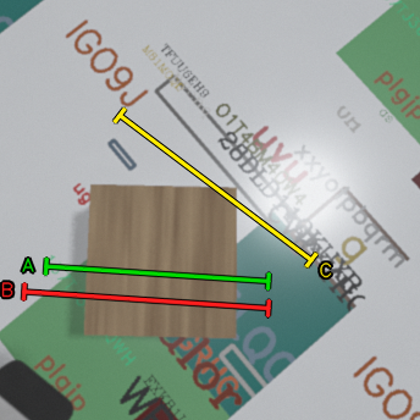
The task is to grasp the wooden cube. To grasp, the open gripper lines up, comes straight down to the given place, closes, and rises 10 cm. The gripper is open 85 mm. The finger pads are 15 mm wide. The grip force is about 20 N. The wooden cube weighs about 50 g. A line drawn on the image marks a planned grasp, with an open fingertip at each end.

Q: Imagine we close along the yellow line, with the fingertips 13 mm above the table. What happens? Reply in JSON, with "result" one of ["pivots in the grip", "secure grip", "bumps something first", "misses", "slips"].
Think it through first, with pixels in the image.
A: Open fingertips: [119, 115] and [311, 260]
Way in: clear.
The fingers overlap it by 30 mm from their tips.
They meet a corner or a slope.
That's too steep for friction to hold.
Answer: {"result": "slips"}
